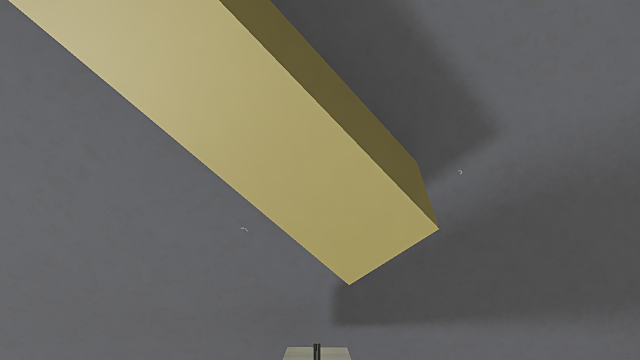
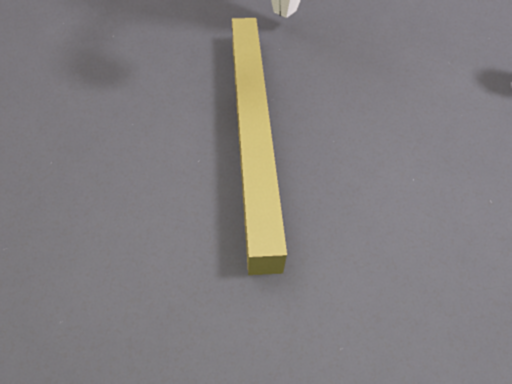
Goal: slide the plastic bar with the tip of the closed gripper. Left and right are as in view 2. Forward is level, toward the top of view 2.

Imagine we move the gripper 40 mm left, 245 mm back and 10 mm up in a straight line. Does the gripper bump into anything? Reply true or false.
true
